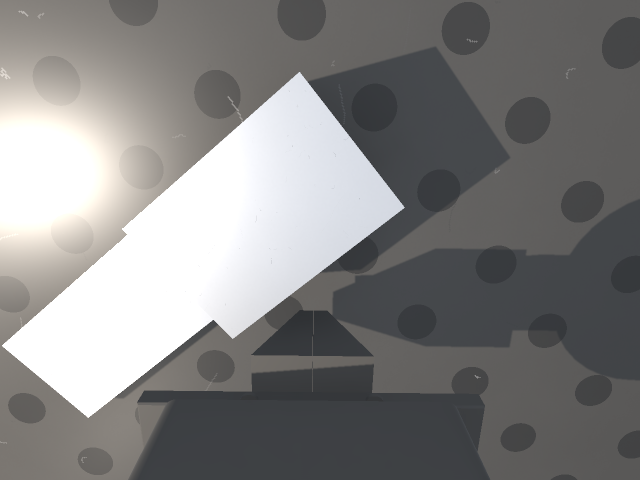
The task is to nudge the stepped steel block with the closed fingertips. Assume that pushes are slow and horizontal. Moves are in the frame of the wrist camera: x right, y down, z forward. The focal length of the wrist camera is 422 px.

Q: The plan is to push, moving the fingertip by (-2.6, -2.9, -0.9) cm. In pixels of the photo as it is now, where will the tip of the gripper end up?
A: (247, 255)

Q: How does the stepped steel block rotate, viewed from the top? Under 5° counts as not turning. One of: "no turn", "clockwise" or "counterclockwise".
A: no turn
